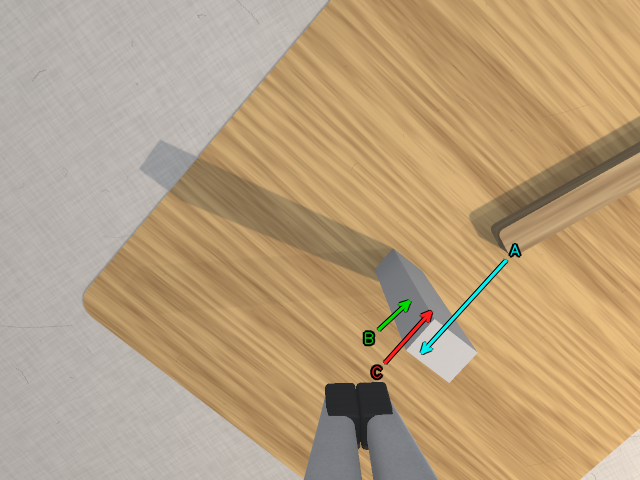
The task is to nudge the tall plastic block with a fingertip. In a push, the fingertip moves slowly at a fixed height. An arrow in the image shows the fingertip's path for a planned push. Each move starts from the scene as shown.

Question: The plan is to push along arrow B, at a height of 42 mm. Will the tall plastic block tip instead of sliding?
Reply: Yes

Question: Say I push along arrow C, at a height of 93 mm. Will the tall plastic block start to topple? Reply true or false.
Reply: true
